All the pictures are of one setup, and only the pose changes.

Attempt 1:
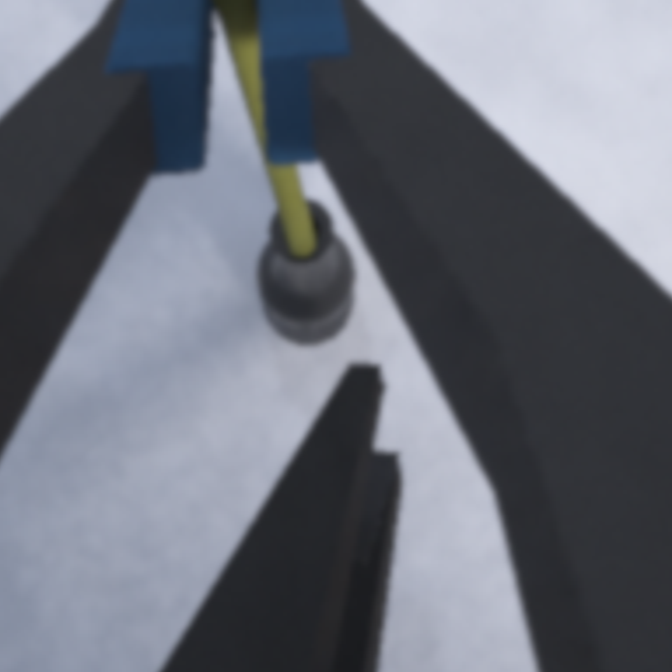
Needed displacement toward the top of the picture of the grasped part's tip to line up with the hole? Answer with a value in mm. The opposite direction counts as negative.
3

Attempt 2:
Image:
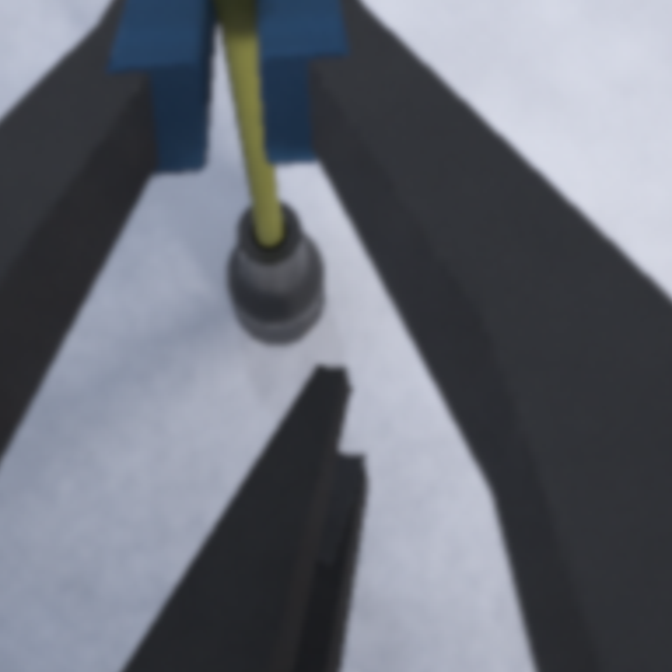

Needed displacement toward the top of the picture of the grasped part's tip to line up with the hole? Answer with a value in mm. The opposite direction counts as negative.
0

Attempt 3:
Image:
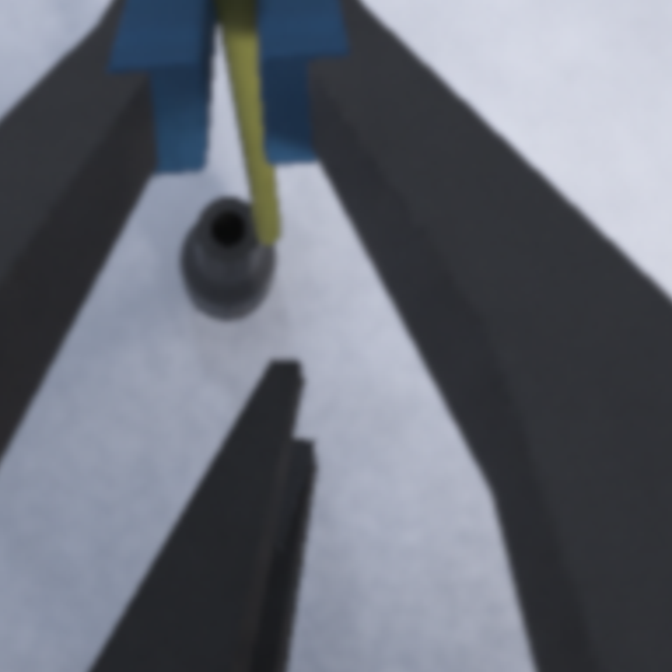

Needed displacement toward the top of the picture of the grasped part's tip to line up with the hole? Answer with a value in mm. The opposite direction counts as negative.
2

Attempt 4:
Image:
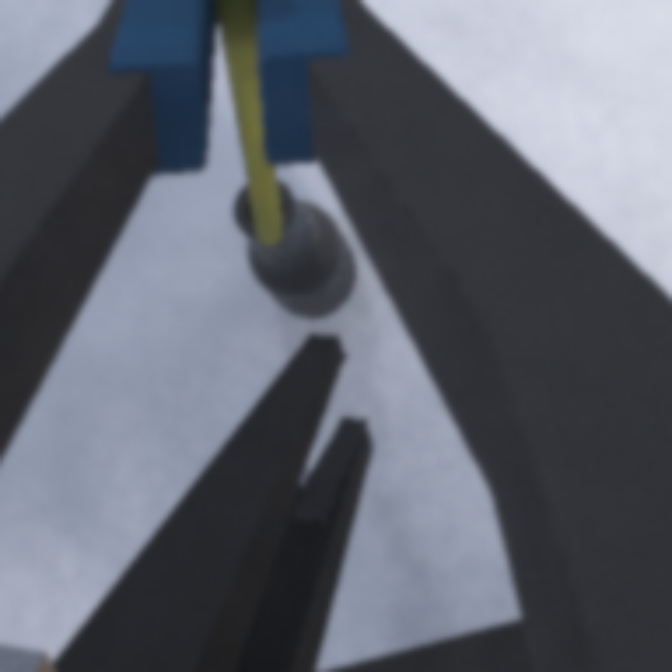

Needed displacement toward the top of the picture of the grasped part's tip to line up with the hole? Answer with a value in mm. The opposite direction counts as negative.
8

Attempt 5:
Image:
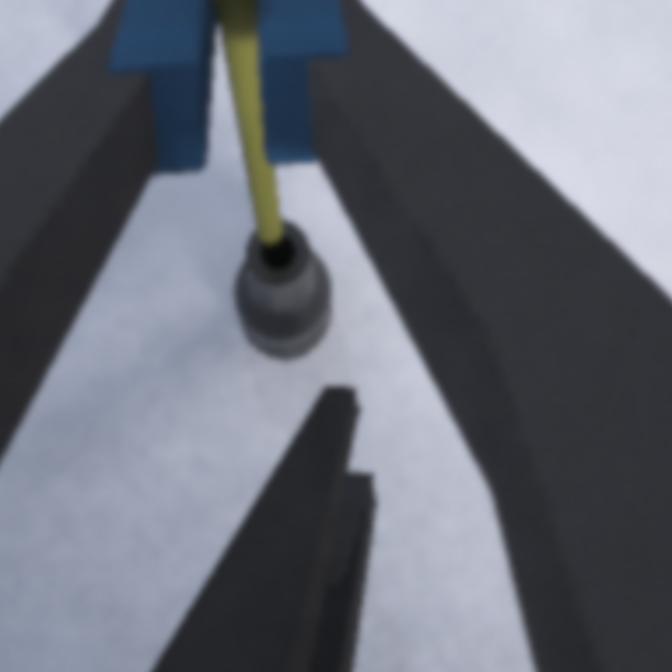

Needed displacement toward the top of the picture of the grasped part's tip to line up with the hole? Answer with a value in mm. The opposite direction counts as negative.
-4

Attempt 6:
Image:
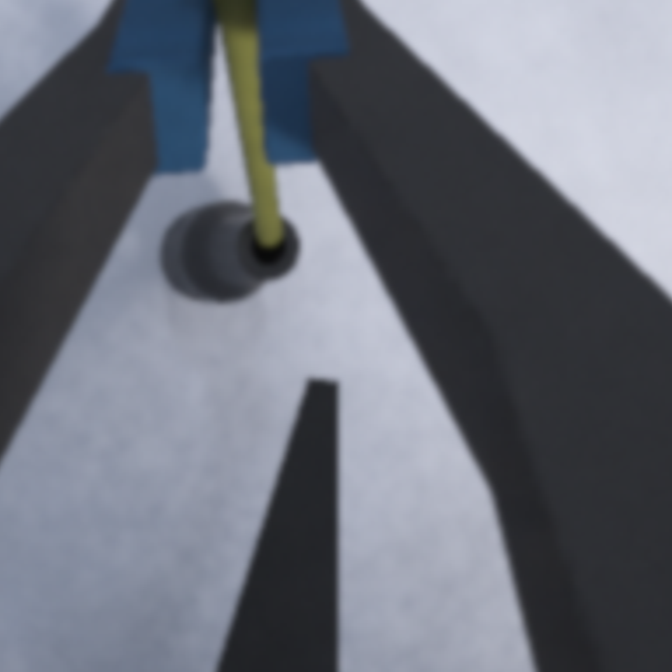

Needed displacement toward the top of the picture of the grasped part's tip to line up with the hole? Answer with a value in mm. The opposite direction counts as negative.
-3

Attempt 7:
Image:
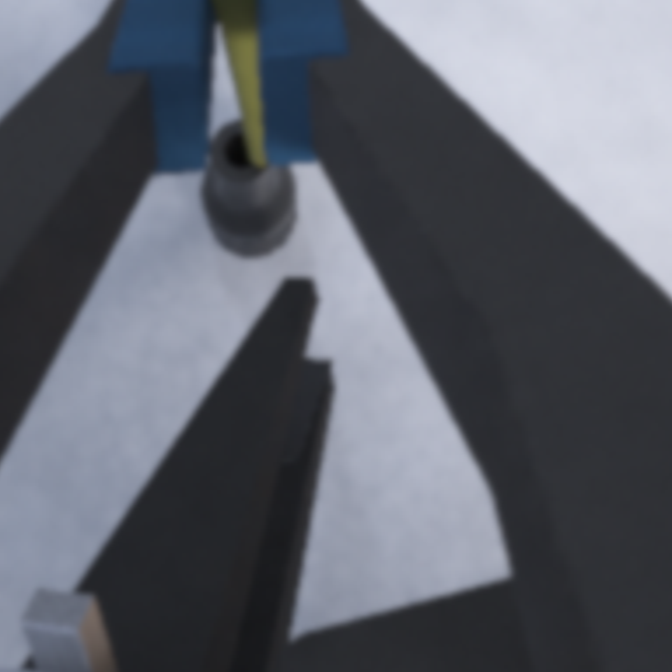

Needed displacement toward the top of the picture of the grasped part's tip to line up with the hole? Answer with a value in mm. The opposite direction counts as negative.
1

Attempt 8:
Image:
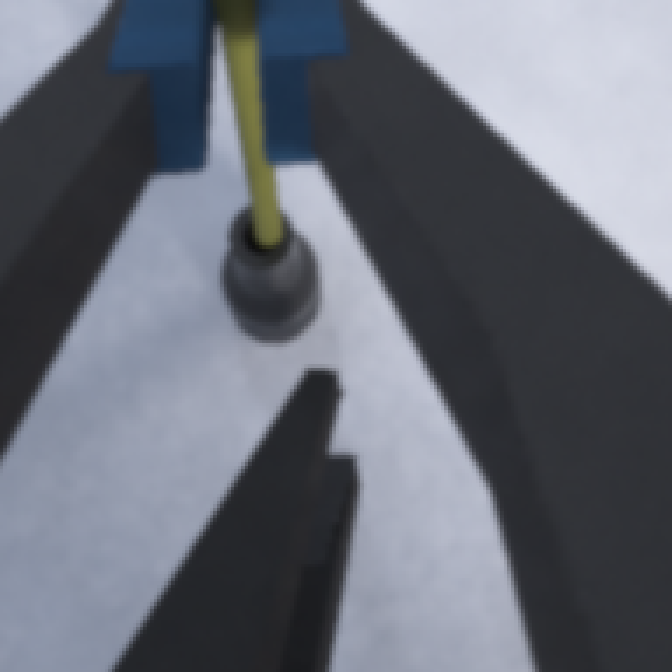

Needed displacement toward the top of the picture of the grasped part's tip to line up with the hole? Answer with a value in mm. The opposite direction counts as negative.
0
